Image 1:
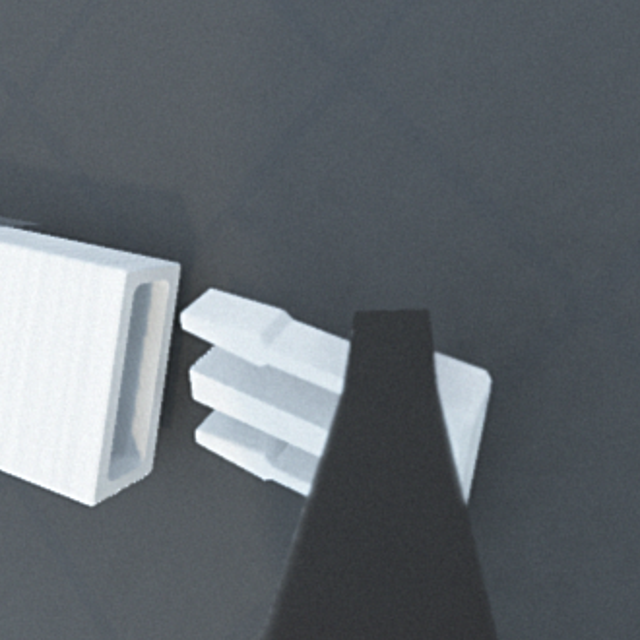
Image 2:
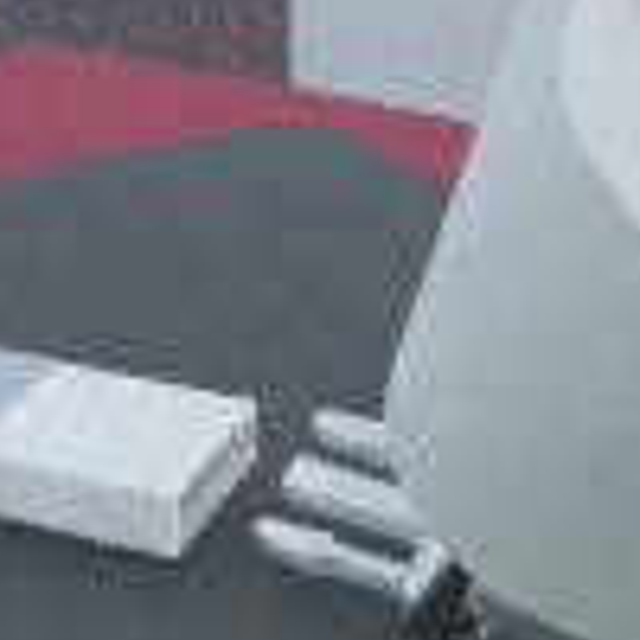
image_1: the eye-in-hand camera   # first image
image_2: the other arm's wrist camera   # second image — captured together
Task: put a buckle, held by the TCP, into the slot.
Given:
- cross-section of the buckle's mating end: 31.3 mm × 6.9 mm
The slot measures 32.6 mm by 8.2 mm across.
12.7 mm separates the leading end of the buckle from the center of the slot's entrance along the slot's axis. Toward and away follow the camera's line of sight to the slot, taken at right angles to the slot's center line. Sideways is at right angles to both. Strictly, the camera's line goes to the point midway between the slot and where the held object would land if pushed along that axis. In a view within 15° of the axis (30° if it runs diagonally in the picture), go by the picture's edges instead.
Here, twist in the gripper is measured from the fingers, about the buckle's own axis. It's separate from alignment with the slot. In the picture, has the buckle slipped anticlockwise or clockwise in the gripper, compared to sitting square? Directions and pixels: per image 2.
anticlockwise

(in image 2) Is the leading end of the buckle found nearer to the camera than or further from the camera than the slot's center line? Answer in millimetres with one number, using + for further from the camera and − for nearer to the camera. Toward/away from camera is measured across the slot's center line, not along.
3.7

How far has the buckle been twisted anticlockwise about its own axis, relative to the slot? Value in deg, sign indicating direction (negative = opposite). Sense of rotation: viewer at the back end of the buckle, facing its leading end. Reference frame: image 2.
28

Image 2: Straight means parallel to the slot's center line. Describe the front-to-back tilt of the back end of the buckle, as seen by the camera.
Leaning toward the camera

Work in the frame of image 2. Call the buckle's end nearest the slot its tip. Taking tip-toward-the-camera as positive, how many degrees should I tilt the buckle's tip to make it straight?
6 degrees
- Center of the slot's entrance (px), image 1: [139, 377]
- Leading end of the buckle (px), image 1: [204, 368]
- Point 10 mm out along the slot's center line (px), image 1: [187, 392]
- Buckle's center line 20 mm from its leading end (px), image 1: [311, 415]
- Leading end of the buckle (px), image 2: [291, 478]
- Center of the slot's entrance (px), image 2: [218, 477]
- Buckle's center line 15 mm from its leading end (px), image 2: [365, 502]
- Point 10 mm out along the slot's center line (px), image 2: [268, 488]
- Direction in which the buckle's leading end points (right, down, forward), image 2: [-0.83, -0.32, 0.45]
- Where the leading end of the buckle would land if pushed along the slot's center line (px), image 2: [228, 464]
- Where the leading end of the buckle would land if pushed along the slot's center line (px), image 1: [142, 351]
